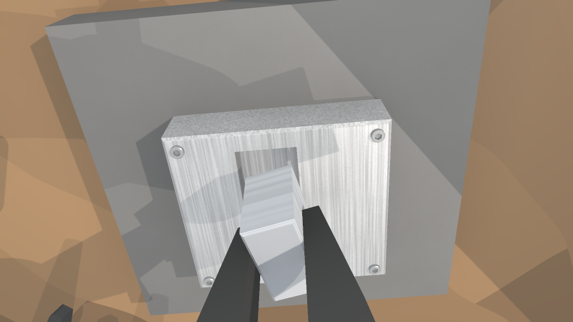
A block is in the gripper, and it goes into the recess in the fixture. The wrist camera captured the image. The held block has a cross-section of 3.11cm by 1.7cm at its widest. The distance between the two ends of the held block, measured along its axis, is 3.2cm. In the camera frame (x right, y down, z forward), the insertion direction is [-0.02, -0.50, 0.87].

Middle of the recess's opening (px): (270, 190)
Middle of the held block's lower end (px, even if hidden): (282, 202)
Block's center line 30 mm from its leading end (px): (283, 260)
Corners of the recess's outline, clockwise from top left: (234, 151), (296, 146), (303, 225), (247, 229)
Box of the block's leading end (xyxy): [249, 165, 312, 236]
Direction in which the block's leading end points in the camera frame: [-0.03, -0.52, 0.85]
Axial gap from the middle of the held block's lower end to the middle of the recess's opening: 14.7 mm
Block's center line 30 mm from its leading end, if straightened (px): (282, 258)
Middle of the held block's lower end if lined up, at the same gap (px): (269, 211)

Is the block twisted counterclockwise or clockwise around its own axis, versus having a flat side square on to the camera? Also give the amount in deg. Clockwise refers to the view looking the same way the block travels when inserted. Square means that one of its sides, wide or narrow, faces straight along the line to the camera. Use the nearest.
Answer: Counterclockwise, 18°

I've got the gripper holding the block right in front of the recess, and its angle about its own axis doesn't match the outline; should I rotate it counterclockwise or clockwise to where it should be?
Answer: Rotate it 13° clockwise.

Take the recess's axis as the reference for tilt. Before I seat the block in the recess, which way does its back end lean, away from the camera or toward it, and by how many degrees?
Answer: Away from the camera, by 2 degrees.

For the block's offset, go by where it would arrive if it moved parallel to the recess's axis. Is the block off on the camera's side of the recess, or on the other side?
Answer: the camera's side

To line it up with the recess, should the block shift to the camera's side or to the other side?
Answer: the other side
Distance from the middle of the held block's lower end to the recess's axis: 6.3 mm
